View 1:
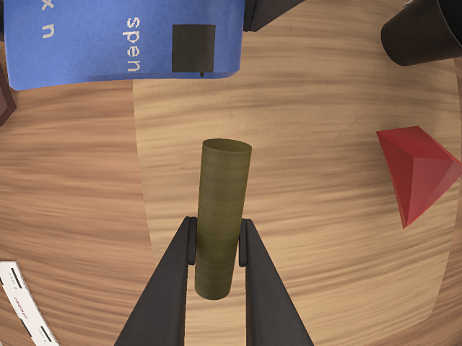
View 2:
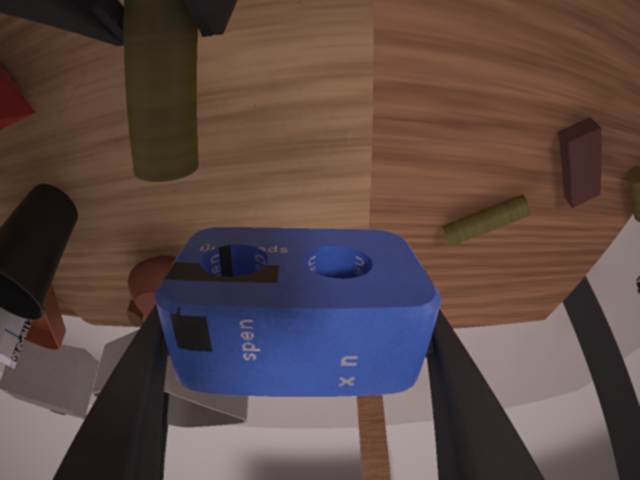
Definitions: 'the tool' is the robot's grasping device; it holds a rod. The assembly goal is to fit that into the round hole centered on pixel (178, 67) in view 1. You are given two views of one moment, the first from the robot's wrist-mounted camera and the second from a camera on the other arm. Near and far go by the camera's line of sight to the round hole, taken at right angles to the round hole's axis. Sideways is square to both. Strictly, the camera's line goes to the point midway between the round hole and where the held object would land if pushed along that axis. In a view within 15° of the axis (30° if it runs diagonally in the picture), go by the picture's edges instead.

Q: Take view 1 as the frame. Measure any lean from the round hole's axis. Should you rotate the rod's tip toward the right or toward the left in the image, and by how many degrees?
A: Toward the left, 4°
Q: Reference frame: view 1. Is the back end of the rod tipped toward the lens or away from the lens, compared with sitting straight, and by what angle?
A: Toward the lens, 9°
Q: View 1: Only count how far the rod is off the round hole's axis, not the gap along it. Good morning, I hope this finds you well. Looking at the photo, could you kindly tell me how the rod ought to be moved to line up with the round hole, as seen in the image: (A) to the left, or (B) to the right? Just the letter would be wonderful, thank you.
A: A
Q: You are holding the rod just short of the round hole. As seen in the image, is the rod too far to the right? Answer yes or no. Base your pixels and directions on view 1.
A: Yes
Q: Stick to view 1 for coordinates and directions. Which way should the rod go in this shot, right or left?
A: It should go left.
